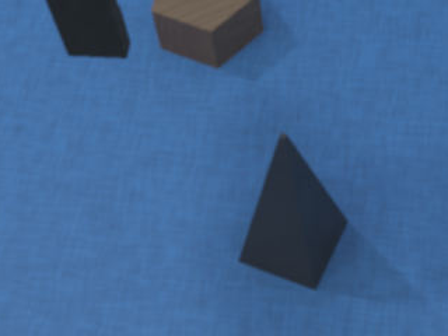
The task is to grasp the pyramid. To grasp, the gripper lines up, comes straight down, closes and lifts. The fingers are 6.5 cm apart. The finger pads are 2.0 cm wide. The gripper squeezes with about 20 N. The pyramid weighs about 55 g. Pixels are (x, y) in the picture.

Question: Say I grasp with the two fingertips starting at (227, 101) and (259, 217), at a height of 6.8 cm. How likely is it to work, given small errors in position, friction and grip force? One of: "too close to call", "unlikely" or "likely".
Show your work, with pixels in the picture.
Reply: Way in: clear.
The fingers overlap it by 0.7 cm from their tips.
They only catch its edge, so the first finger pushes it aside.
Answer: unlikely
